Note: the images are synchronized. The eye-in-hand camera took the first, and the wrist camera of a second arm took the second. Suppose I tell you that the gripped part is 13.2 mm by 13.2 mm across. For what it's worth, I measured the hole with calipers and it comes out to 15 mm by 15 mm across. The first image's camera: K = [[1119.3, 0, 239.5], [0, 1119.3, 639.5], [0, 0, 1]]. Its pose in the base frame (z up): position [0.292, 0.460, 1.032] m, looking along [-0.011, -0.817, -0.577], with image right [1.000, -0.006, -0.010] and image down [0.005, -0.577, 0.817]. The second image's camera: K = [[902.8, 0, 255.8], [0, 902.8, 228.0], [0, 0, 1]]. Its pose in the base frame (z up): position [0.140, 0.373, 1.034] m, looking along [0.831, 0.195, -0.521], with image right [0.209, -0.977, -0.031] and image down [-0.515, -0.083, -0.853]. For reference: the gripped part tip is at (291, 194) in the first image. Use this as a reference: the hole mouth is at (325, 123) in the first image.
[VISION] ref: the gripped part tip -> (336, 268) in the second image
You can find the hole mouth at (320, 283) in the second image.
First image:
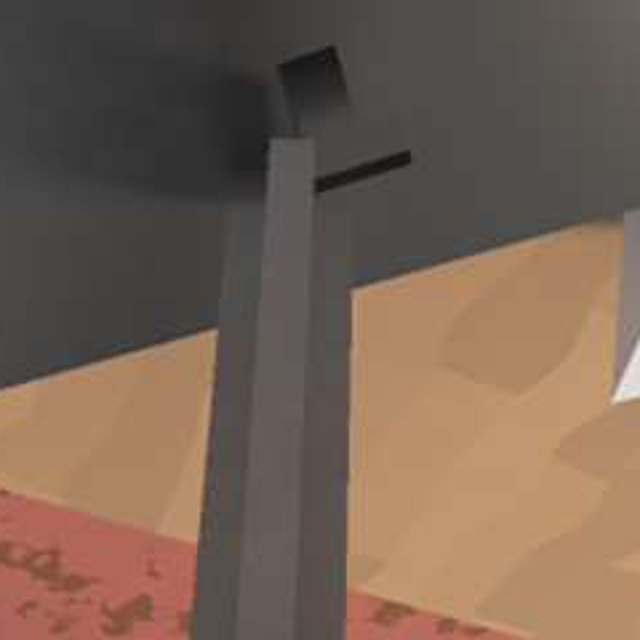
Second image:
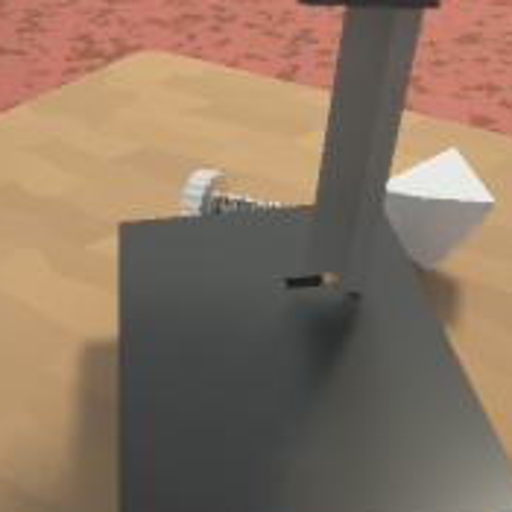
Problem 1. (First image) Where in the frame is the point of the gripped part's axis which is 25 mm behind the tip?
(280, 383)
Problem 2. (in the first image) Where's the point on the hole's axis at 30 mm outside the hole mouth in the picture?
(337, 310)
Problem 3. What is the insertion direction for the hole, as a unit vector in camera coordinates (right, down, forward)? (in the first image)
[0.01, -0.82, 0.58]
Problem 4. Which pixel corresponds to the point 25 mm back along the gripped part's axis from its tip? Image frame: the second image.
(355, 167)
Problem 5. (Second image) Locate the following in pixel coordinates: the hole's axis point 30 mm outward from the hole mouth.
(321, 159)
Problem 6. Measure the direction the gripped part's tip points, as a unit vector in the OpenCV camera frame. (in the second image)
[-0.09, 0.81, 0.58]
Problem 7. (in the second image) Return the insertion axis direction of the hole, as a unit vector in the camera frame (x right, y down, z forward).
[0.03, 0.85, 0.52]
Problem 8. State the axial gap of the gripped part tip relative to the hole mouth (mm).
6.6
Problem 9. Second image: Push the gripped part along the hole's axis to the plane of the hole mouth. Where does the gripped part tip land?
(336, 294)
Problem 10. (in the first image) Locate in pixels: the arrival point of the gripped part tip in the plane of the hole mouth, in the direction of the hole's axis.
(290, 157)
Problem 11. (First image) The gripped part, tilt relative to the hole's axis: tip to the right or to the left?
right
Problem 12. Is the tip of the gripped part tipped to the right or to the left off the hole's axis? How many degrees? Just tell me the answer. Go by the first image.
4 deg right
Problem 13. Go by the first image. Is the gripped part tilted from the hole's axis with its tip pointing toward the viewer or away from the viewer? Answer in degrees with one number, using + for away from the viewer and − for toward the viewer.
-8
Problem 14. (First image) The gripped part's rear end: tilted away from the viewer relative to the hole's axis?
yes
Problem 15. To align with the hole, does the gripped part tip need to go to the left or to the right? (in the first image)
right
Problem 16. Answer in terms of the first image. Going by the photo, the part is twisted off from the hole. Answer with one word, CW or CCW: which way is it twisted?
CW
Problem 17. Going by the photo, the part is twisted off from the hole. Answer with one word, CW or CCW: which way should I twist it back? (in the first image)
CCW
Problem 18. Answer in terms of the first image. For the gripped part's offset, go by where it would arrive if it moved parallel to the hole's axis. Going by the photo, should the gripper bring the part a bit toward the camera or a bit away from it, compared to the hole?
A bit toward the camera, 3.5 mm.
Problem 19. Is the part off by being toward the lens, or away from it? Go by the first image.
Away from the lens, 3.5 mm.
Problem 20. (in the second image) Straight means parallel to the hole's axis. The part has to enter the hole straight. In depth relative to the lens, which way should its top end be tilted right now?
Away from the lens
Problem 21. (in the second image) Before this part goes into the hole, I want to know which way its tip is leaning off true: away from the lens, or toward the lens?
Away from the lens
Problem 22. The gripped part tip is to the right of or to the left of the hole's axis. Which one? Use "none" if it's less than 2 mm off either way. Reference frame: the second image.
right
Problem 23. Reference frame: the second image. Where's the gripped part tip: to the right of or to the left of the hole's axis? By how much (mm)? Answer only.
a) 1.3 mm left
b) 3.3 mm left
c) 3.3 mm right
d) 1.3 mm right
c
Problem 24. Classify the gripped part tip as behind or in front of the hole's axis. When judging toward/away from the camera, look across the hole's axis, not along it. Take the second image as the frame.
in front
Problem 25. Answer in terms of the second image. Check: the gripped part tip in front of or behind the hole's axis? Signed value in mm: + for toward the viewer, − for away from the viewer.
+4.0
